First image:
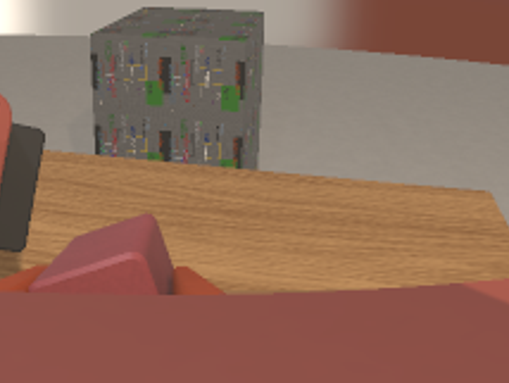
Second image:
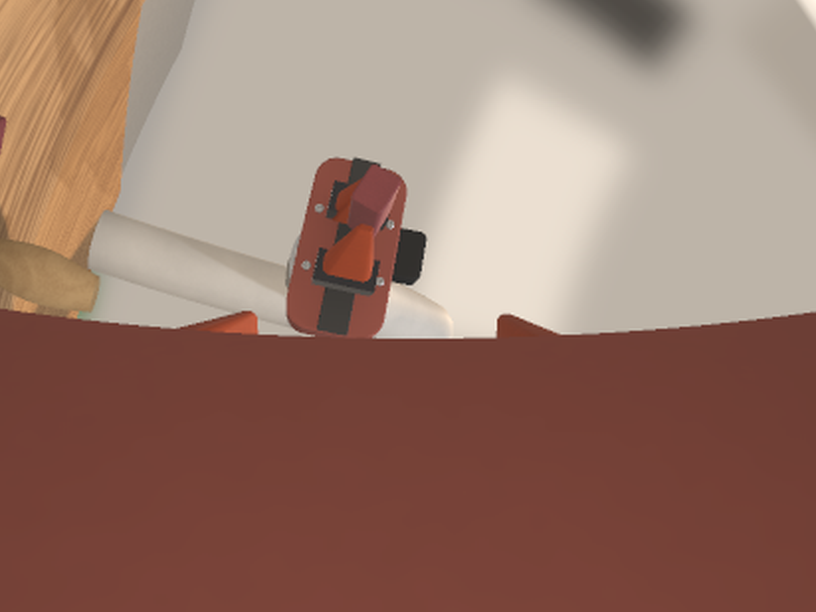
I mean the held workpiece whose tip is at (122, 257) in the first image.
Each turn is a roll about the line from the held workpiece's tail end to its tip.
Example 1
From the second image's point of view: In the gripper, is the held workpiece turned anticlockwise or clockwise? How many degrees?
19° clockwise
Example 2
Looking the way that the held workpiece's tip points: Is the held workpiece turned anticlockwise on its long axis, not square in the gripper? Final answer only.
Yes
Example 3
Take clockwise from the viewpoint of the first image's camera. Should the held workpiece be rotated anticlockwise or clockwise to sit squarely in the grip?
Clockwise
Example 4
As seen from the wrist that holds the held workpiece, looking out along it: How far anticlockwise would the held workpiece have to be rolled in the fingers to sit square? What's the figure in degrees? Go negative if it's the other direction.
-19
